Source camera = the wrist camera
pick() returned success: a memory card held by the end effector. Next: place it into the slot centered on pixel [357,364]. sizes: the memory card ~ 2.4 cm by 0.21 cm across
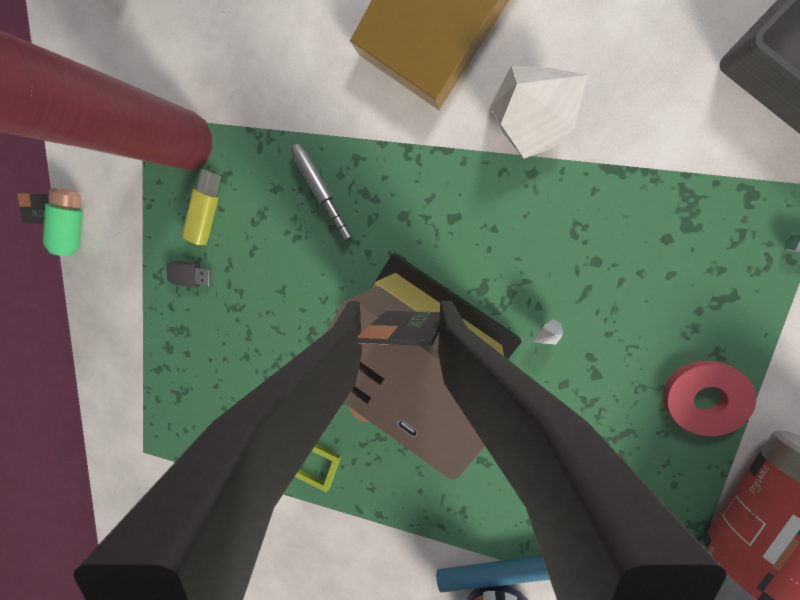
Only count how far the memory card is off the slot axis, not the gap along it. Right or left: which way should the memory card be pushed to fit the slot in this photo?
It should be pushed to the left.

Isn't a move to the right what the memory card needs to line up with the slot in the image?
No

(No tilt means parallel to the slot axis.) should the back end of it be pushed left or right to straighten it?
right

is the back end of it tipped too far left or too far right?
left

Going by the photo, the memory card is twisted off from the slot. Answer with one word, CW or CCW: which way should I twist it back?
CW

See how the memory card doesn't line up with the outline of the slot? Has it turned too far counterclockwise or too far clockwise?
counterclockwise

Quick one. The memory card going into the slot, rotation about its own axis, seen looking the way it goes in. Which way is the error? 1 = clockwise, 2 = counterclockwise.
2

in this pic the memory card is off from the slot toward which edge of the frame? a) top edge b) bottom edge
a

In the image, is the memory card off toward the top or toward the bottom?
Top

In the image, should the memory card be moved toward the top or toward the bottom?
Bottom

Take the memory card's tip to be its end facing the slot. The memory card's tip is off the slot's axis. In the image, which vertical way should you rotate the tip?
Down
